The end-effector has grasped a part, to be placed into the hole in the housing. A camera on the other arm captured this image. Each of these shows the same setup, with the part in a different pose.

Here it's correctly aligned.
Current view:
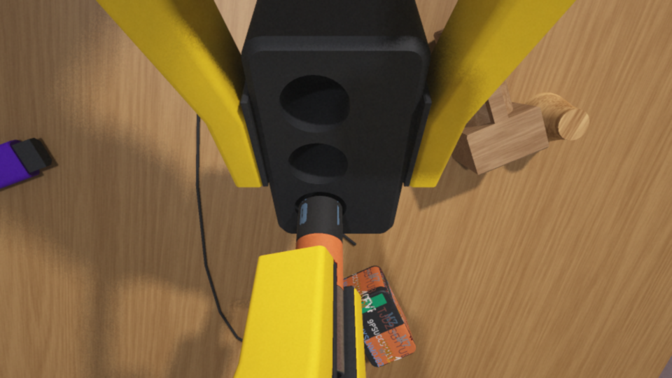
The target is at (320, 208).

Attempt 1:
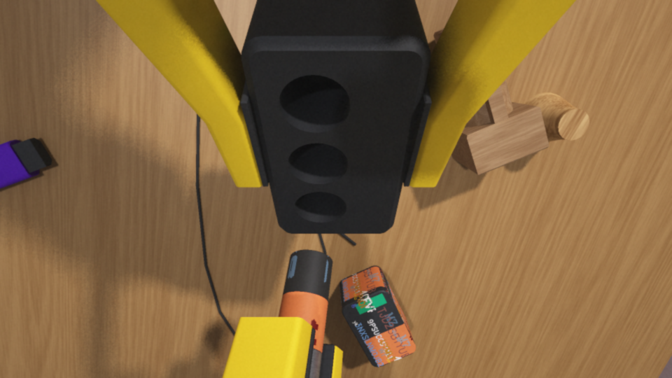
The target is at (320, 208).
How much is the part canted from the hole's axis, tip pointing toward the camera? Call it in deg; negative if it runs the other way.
3
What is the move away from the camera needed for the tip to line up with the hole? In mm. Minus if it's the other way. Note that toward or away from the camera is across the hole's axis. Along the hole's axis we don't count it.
-11.7

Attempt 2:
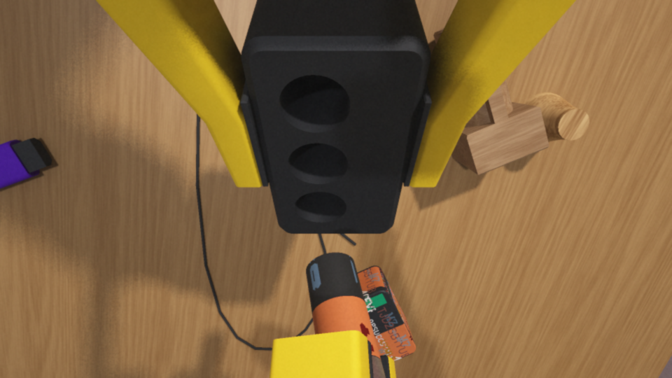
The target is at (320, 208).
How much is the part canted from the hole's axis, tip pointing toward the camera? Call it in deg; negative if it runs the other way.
-8
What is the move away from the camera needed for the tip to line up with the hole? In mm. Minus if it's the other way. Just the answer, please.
1.2

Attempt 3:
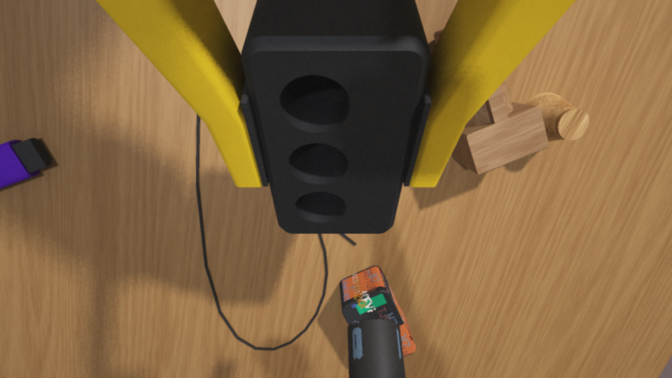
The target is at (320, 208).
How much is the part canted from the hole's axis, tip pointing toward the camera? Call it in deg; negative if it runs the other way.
2
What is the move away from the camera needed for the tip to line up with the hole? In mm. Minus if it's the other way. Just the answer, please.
-4.4

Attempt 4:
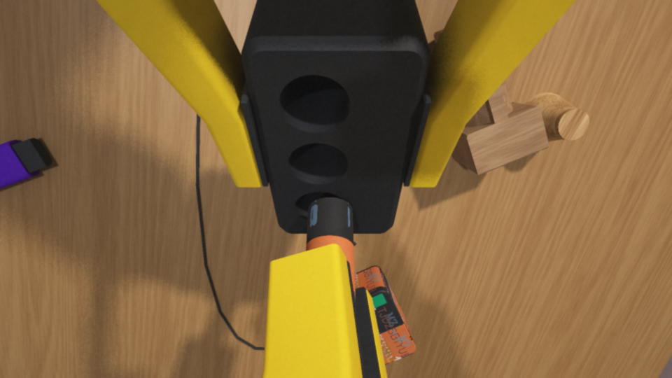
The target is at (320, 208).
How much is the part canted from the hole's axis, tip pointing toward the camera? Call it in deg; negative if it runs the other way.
0
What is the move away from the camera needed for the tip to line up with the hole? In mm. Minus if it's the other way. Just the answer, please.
1.6

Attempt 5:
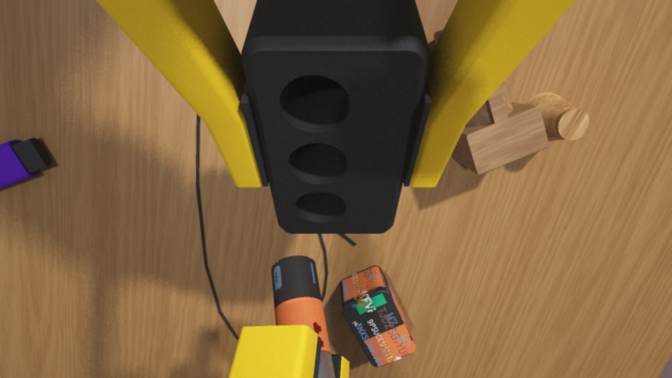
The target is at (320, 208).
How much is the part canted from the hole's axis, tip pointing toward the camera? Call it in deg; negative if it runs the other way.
-2
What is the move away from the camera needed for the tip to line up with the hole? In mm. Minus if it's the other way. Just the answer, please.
-10.5

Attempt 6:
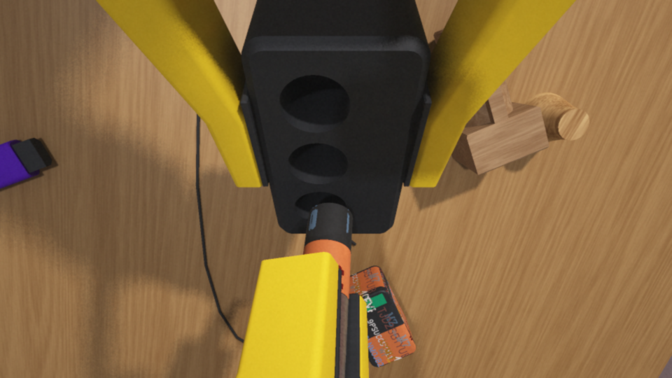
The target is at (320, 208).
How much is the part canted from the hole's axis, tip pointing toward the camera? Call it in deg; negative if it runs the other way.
-3
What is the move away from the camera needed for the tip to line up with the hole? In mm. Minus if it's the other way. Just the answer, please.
-0.5

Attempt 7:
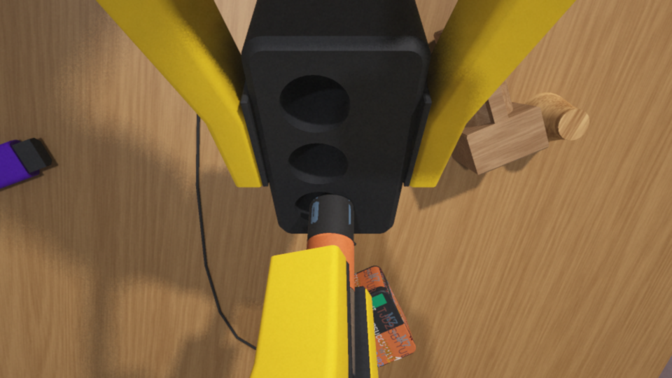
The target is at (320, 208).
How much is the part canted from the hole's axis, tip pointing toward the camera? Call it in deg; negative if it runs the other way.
2
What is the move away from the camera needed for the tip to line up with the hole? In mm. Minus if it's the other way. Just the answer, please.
1.5
